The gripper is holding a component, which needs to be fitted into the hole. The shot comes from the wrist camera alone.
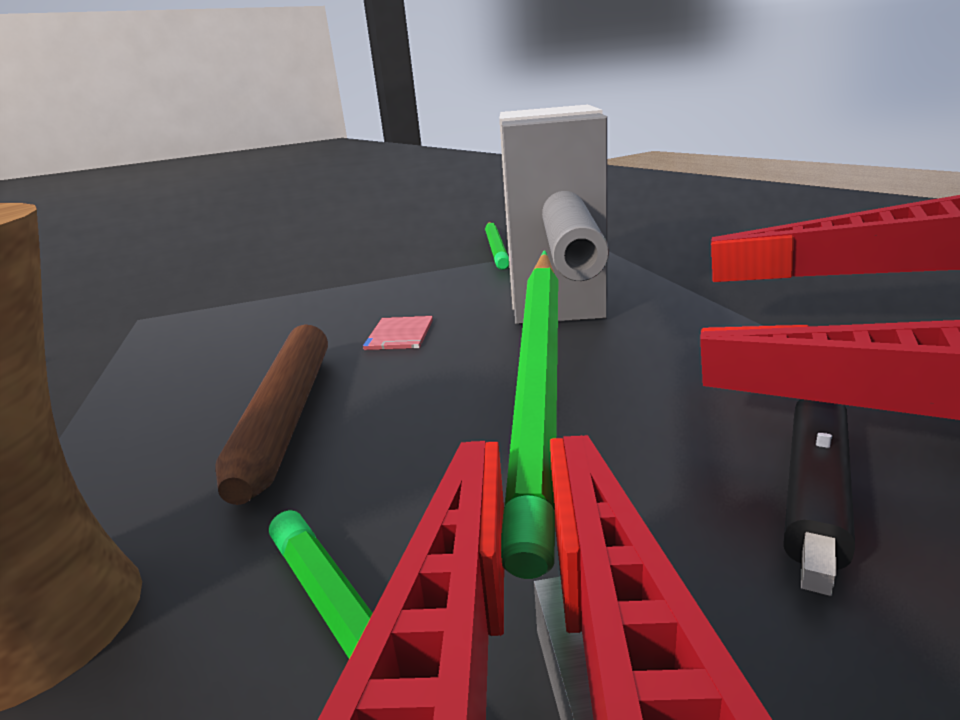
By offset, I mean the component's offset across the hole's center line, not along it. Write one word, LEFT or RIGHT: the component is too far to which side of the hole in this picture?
LEFT

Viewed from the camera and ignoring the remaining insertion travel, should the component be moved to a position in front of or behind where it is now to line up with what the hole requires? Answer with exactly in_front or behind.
behind

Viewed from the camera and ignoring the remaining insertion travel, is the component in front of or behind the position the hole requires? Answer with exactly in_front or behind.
in_front

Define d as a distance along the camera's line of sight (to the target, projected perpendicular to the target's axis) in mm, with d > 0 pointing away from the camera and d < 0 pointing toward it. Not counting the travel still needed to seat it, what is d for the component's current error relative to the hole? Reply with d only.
-6.9

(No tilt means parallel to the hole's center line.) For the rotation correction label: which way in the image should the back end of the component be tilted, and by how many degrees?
Right, 7°

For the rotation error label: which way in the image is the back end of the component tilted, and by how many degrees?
Left, 7°

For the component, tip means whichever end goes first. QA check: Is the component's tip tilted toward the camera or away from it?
The tip is tilted 8° toward the camera.

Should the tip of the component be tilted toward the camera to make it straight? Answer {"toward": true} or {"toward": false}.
{"toward": false}

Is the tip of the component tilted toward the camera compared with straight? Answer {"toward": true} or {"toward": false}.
{"toward": true}
